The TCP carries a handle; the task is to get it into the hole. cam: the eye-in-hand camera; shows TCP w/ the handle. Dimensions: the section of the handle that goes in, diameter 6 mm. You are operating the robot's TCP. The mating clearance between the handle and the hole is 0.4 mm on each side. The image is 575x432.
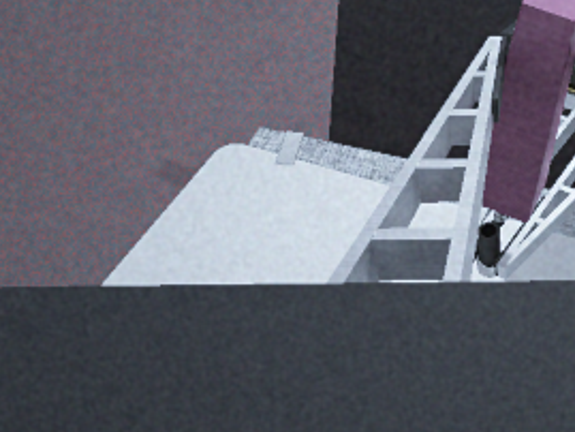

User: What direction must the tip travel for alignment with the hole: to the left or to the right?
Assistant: Left
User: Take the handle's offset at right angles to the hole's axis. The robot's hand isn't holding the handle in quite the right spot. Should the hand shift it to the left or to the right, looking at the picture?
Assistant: It should shift it to the left.
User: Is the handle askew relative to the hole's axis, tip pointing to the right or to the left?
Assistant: Left
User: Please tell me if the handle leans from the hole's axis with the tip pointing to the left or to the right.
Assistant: Left
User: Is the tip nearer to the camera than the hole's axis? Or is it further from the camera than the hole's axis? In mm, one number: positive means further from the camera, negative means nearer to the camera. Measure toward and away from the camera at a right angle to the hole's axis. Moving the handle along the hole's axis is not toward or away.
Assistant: 1.4
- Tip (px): (500, 217)
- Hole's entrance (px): (488, 230)
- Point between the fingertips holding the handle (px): (542, 47)
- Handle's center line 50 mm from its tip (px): (524, 125)
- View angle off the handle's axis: 43°
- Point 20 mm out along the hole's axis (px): (486, 196)
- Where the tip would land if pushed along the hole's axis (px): (501, 226)
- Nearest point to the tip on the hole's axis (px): (488, 221)
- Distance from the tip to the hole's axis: 5.4 mm
